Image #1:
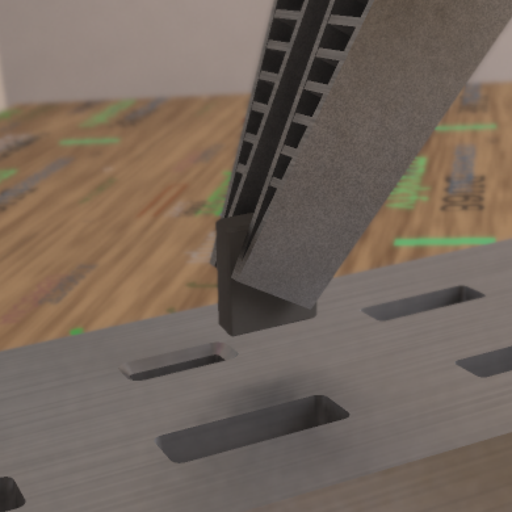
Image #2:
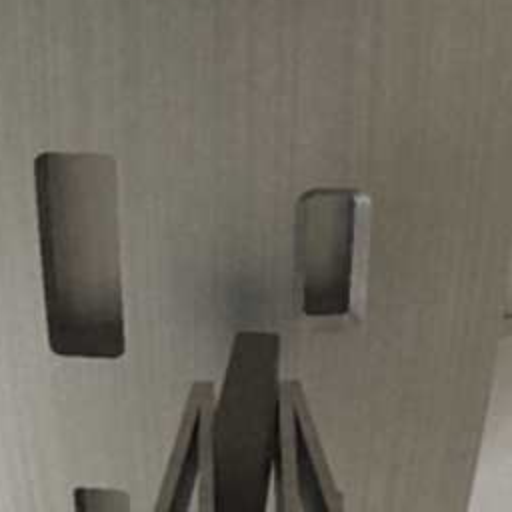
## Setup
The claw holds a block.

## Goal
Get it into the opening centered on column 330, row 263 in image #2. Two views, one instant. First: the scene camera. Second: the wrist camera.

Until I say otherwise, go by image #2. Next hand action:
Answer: Tilt the block's tail end 8° right, pivoting on its leading end. Move the block 12.0 mm right and 12.7 mm closer to the camera. Then slide it straight in.
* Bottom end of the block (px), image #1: (268, 322)
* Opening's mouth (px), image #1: (178, 360)
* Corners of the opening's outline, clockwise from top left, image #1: (126, 366), (216, 344), (230, 355), (138, 377)
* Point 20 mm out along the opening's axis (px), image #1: (167, 258)
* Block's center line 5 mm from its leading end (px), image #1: (267, 297)
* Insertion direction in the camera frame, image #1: [0.08, 0.93, 0.36]
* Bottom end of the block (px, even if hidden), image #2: (257, 385)
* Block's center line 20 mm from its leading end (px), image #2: (238, 482)
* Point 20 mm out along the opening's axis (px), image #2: (351, 340)
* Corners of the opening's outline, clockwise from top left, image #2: (309, 201), (358, 200), (350, 321), (304, 322)
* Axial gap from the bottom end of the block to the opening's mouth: 7.5 mm
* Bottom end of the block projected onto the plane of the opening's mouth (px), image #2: (255, 355)
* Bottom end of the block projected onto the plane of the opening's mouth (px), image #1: (270, 360)
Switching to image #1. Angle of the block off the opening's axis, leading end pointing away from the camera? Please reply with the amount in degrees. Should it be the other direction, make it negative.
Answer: 7
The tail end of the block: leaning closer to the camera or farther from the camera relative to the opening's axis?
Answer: Closer
